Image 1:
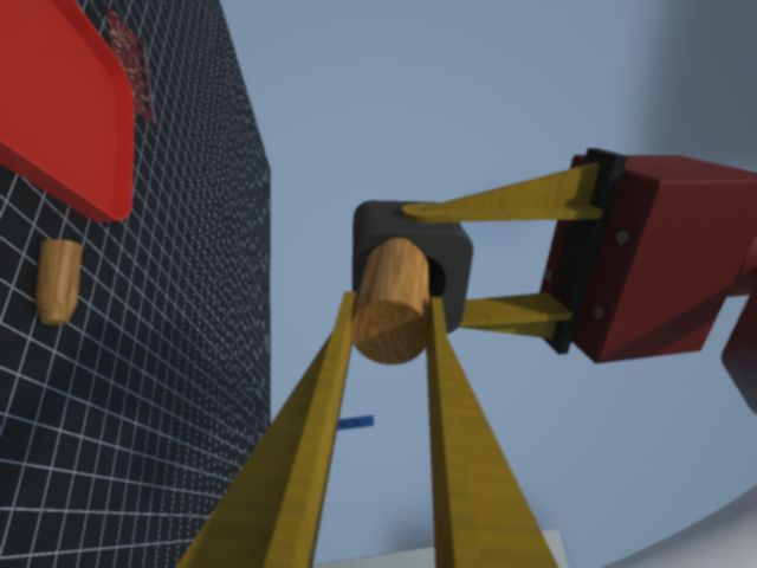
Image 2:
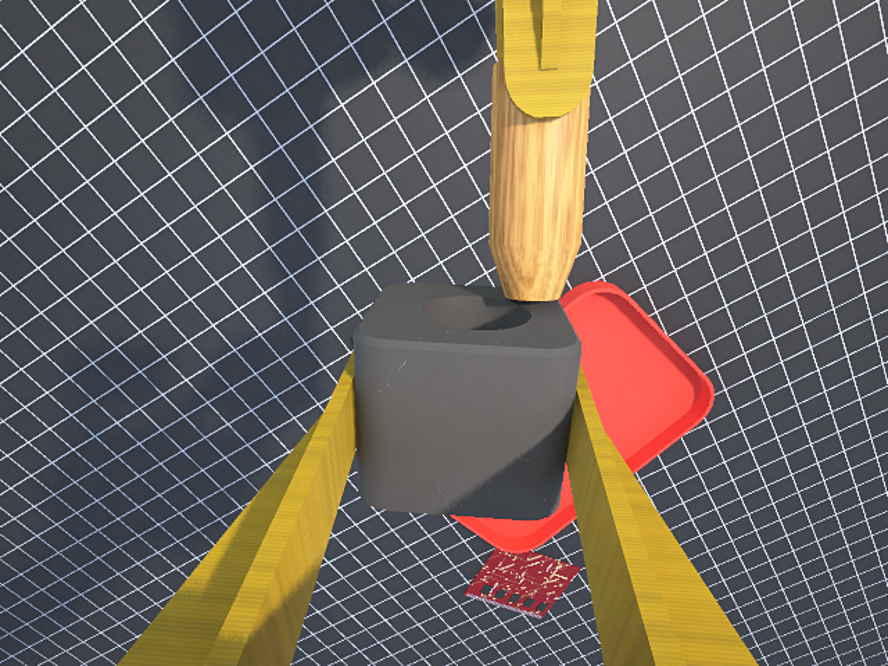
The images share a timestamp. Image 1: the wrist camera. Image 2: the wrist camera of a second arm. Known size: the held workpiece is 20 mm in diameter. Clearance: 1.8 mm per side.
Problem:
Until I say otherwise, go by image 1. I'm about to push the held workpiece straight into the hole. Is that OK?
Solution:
Not yet. Swing the held workpiece's back end 9° right, pivoting on its tip. Move the held workpiece 2.7 mm right and 14.0 mm farther from the camera. Then guide it straight in.
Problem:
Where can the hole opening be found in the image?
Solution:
[414, 283]
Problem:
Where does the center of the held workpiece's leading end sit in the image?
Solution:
[398, 253]
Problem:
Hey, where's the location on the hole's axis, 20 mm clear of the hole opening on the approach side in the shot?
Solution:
[422, 311]
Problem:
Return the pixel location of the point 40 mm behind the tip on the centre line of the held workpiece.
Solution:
[391, 317]
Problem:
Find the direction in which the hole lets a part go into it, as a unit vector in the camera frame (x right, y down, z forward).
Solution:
[-0.06, -0.46, 0.89]
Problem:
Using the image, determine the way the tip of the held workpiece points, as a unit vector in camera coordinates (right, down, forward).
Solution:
[0.09, -0.49, 0.87]
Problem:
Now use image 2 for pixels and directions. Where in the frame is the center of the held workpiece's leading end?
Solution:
[532, 297]
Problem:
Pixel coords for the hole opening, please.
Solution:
[476, 311]
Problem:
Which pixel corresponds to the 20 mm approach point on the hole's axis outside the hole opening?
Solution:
[481, 216]
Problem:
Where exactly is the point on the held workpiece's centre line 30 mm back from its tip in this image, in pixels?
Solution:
[537, 157]
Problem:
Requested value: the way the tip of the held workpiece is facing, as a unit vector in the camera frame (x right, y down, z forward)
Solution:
[0.00, 0.98, 0.21]
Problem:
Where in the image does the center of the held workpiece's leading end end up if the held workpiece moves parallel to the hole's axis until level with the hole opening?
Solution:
[531, 305]
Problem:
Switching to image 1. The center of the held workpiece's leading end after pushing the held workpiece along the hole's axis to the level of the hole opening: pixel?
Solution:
[398, 251]
